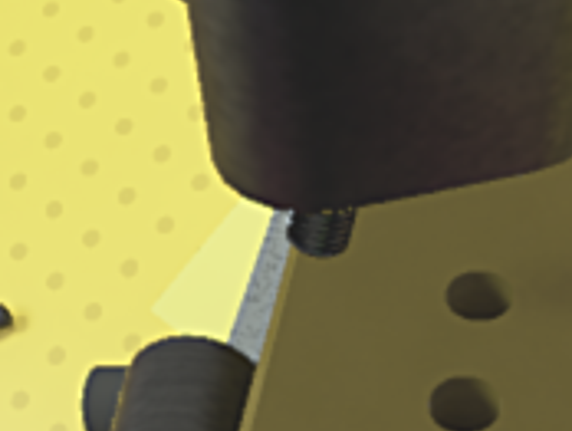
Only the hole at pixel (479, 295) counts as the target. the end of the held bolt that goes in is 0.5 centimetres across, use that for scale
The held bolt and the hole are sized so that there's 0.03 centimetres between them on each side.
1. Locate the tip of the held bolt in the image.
(317, 236)
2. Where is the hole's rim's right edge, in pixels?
(513, 293)
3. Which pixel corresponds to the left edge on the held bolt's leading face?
(285, 232)
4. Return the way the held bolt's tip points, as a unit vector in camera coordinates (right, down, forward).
[-0.22, 0.67, 0.71]
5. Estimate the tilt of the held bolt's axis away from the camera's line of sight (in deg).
47.9 deg
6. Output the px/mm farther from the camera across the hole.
9.2
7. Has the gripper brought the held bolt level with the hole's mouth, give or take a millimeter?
no
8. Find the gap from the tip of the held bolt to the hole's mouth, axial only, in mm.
8.1 mm
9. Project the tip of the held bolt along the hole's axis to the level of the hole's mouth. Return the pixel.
(326, 308)
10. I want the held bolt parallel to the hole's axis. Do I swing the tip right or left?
right
